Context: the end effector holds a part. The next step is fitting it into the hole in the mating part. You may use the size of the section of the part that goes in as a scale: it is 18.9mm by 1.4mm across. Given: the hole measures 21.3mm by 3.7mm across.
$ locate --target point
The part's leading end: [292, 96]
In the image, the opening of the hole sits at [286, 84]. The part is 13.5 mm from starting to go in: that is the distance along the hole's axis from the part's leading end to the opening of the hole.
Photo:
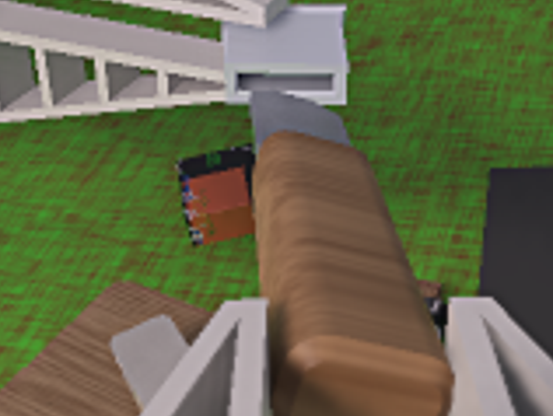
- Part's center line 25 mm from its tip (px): [301, 133]
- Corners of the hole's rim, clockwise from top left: [237, 75], [334, 76], [333, 92], [238, 91]
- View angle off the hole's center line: 24.3°
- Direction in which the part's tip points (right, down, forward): [-0.10, -0.53, 0.84]
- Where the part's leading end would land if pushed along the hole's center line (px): [291, 69]
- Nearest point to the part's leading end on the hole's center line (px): [287, 111]

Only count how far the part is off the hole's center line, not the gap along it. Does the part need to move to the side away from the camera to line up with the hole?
Yes

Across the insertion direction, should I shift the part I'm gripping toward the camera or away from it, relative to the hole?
I should shift it away from the camera.

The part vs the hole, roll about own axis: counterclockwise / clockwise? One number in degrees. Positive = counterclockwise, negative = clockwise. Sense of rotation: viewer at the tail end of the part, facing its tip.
-15.4

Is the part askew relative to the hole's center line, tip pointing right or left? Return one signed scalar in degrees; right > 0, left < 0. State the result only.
-2.9

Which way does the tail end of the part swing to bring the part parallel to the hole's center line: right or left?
Left

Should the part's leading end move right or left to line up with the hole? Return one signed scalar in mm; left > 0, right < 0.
1.3

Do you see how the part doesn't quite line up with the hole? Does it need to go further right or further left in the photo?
It needs to go further left.

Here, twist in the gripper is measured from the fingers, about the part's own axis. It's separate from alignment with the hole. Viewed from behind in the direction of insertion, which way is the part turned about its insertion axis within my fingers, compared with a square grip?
Clockwise

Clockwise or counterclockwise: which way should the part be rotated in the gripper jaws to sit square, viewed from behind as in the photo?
Counterclockwise

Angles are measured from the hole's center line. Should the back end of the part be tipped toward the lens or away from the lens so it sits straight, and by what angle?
Away from the lens, 9.6°
